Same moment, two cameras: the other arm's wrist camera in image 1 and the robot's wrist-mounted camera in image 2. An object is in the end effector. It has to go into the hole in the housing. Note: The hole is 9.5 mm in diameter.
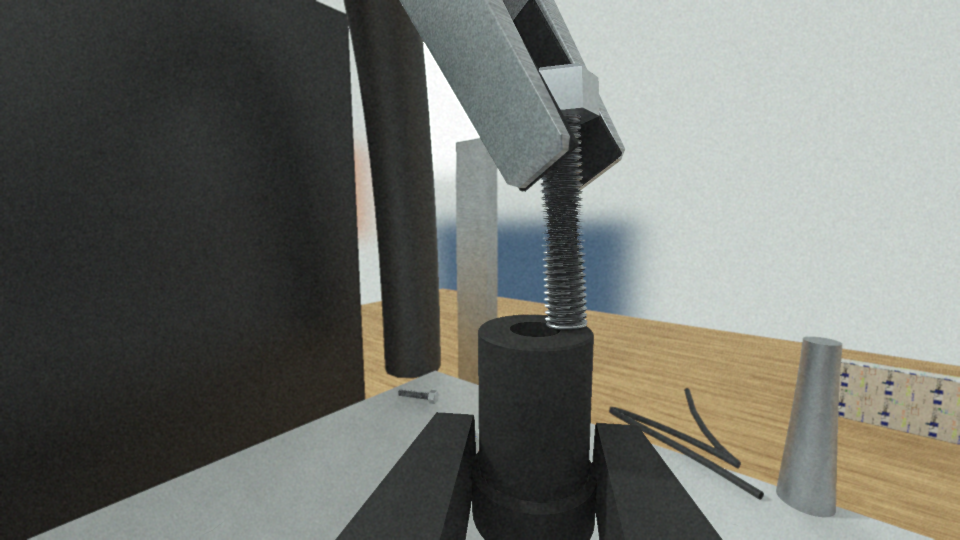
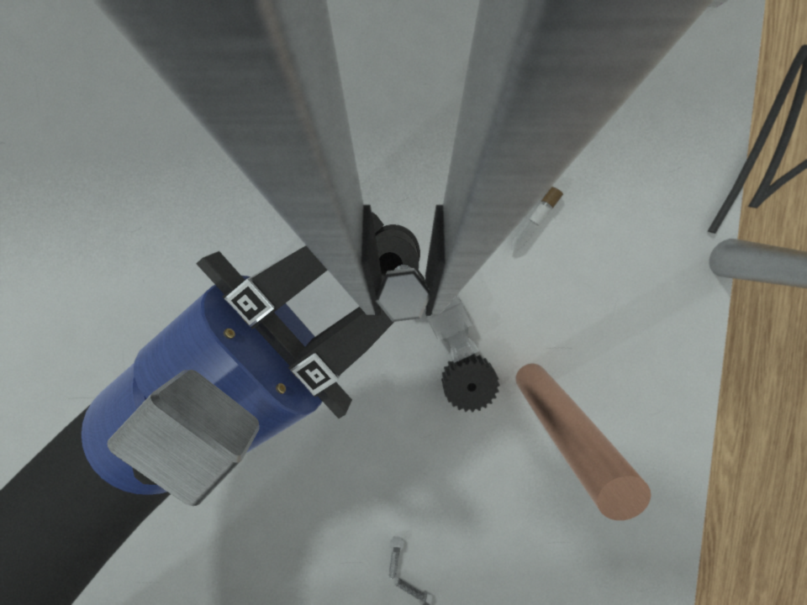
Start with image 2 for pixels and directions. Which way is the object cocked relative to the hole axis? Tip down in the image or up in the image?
Down

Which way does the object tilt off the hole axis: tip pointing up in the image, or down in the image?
Down

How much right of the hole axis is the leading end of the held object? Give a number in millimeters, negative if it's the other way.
5.0

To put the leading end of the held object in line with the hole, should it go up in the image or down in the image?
Up

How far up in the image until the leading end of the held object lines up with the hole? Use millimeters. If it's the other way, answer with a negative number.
3.8
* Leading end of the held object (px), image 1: (566, 325)
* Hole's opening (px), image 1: (534, 328)
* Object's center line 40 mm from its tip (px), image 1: (558, 109)
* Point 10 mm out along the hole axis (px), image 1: (535, 277)
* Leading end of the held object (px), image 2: (403, 275)
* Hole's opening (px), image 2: (390, 265)
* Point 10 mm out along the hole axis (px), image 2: (388, 269)
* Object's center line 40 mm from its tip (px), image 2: (403, 293)
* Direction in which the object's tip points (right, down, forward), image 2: [0.00, -0.19, 0.98]
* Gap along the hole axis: 0.4 mm
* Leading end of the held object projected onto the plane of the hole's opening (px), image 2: (403, 275)
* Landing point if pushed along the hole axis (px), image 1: (566, 327)
